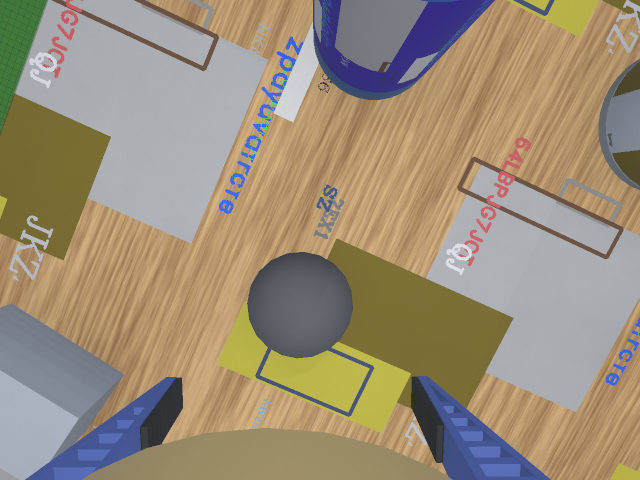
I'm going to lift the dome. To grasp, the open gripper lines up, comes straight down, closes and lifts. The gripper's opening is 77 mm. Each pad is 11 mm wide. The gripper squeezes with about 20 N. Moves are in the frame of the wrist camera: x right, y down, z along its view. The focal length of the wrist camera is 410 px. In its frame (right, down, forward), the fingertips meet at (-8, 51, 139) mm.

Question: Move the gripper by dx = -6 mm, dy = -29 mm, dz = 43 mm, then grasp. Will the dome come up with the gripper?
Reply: No.
